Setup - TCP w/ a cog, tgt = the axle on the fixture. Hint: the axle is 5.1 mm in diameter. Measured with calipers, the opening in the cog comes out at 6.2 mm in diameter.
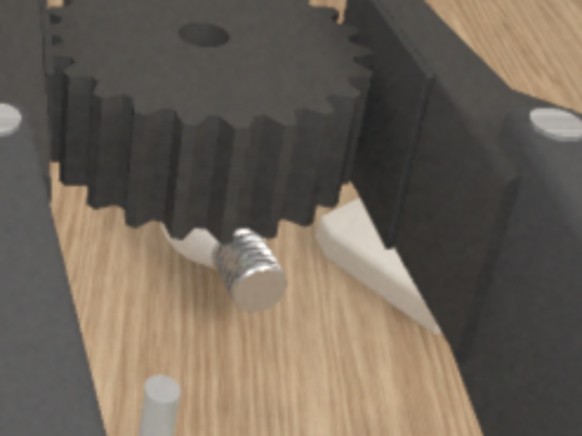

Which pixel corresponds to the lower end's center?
(191, 138)
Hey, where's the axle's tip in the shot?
(162, 388)
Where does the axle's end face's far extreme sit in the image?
(164, 375)
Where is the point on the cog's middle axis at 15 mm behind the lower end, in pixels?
(203, 35)
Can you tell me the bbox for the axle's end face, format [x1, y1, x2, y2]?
[144, 375, 180, 402]
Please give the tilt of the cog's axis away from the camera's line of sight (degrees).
55°
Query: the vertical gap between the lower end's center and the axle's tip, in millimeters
43 mm
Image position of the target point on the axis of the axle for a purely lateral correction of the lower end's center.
(197, 137)
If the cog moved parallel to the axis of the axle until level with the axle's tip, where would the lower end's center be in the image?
(157, 390)
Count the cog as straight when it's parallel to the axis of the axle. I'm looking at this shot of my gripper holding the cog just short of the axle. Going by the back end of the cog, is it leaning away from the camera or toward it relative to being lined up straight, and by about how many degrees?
Toward the camera, 3°
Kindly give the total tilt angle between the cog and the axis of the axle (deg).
3°
